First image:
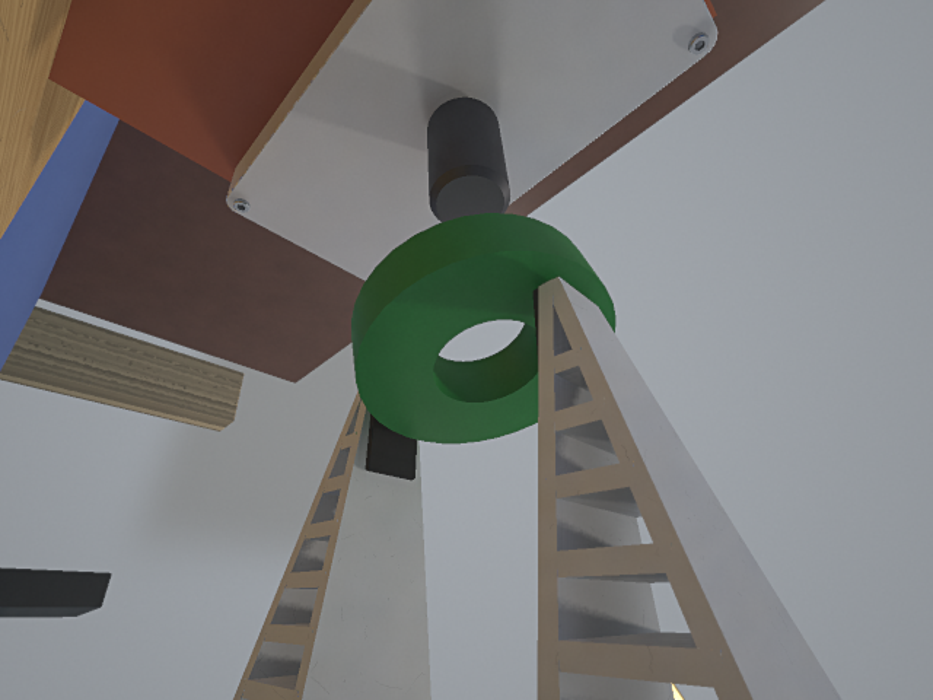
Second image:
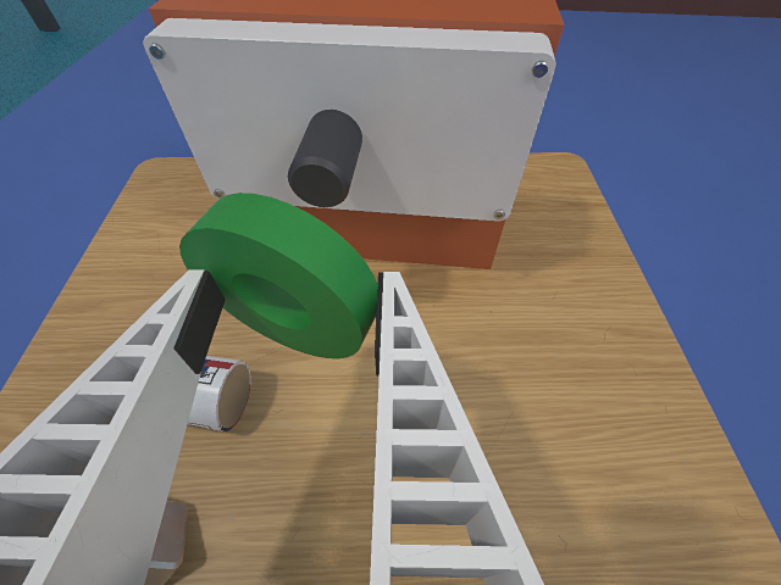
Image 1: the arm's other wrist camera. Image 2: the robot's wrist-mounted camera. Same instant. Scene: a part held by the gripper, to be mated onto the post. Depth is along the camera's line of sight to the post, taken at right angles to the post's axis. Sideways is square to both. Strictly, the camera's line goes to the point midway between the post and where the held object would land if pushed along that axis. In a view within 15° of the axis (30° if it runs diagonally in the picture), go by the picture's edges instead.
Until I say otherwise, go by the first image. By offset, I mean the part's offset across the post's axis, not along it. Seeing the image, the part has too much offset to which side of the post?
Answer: The left
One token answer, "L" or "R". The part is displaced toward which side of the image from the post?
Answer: L
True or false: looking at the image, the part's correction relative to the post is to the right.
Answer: True
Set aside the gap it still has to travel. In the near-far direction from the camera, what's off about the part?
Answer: It's too far from the camera.
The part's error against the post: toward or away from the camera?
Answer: Away
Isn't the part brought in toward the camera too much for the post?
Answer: No
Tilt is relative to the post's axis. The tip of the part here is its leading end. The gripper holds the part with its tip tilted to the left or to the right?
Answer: The tip is tilted to the left.
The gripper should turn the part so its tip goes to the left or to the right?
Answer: So the tip goes to the right.
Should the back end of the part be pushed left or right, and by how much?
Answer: Left, 11°
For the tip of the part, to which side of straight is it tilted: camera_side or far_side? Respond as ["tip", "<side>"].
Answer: ["tip", "far_side"]
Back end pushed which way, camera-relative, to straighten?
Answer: Away from the camera.
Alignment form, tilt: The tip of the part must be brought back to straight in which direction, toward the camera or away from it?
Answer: The tip must be brought back 12° toward the camera.
